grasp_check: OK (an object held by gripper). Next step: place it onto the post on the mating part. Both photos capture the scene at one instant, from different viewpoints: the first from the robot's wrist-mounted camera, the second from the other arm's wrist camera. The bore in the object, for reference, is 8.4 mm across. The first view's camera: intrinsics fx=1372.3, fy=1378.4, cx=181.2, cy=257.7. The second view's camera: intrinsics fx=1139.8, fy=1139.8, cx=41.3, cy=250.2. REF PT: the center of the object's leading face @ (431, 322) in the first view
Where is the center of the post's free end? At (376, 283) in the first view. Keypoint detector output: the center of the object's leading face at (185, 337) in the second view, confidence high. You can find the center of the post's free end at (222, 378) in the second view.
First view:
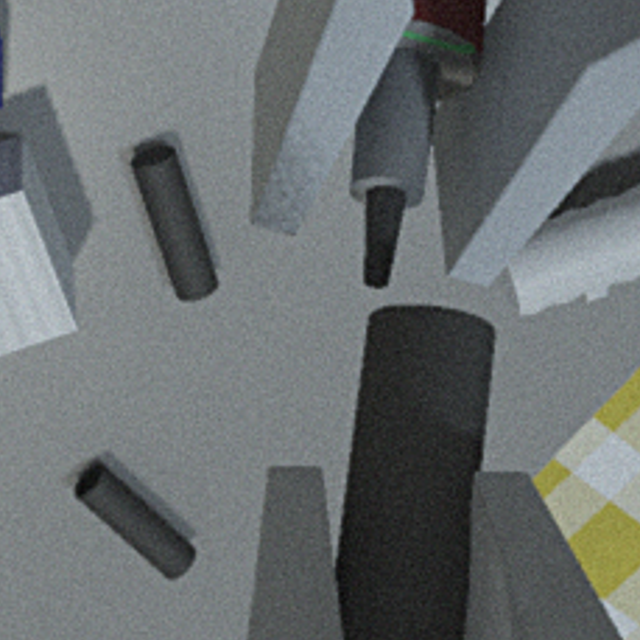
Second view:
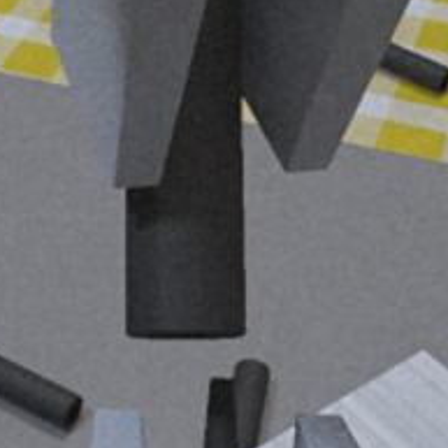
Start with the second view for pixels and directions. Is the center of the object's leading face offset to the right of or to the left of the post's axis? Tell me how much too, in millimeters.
Left, 3.3 mm

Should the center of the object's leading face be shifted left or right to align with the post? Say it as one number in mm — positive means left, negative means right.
-3.3

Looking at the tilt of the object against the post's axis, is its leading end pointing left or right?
Right

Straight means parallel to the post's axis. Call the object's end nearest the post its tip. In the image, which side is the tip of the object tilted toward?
Right

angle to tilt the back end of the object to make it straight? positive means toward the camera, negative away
+5°

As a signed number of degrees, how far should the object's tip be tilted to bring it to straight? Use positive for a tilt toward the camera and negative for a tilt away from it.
-5°

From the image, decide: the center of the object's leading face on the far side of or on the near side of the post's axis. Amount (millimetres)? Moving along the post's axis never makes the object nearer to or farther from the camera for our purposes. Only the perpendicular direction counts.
Near side, 4.5 mm

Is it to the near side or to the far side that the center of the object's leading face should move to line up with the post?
Far side
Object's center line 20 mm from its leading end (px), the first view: (402, 566)
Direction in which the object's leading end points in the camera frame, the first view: [0.17, -0.94, 0.28]
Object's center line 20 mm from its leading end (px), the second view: (183, 114)
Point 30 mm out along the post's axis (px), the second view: (227, 50)
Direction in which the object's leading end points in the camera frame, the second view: [0.00, 0.99, -0.13]
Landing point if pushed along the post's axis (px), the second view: (185, 381)
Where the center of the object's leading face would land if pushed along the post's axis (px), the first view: (436, 279)
